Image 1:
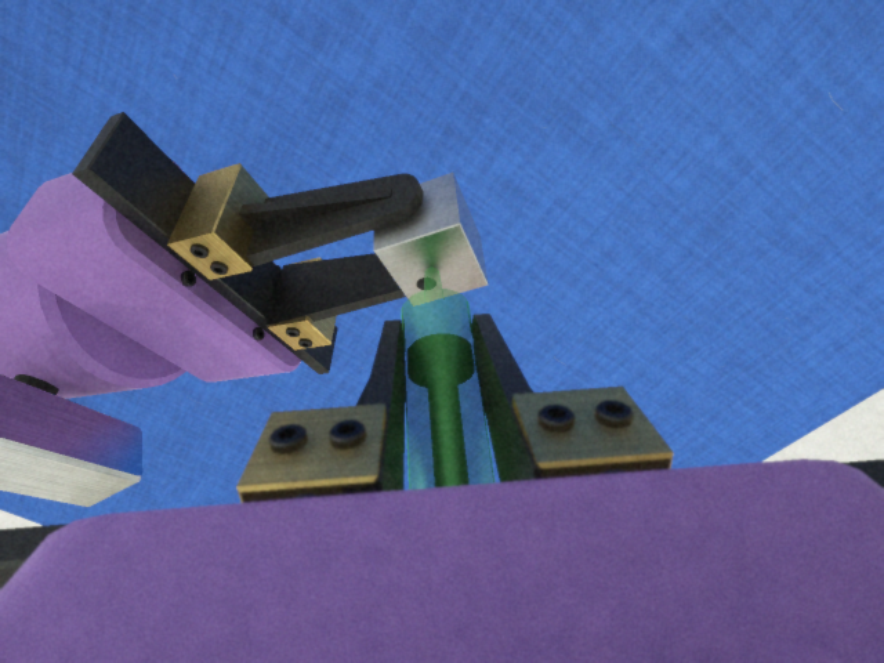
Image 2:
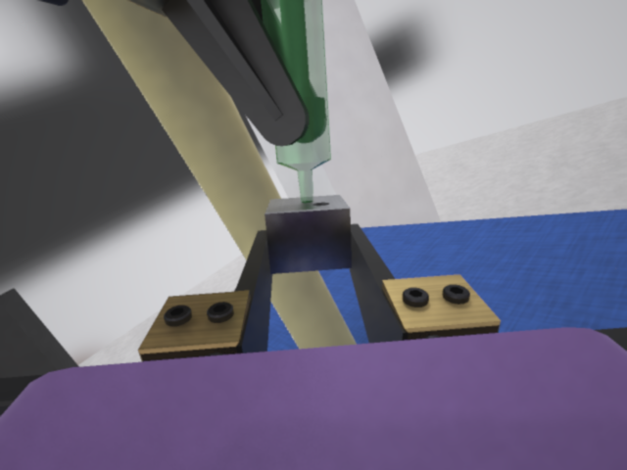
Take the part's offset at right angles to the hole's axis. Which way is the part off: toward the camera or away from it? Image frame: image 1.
Toward the camera, 5.5 mm.
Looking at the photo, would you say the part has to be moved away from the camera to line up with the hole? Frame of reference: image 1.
Yes
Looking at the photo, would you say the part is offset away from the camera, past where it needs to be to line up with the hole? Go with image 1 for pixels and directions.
No
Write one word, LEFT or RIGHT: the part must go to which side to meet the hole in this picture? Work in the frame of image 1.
LEFT
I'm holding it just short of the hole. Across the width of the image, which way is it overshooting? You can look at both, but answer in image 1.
To the right.
